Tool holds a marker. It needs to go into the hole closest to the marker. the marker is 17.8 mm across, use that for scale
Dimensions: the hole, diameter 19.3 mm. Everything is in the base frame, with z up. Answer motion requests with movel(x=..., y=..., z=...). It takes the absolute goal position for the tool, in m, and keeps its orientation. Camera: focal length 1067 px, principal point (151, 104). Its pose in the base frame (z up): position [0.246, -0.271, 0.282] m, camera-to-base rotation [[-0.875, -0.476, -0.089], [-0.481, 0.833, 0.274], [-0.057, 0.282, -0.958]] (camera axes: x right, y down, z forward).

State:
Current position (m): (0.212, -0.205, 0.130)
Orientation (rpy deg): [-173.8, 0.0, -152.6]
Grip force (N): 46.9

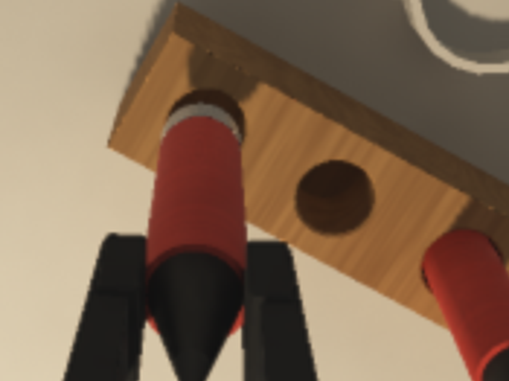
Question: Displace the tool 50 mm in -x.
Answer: movel(x=0.162, y=-0.205, z=0.130)
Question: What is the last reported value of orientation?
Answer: [-173.8, 0.0, -152.6]
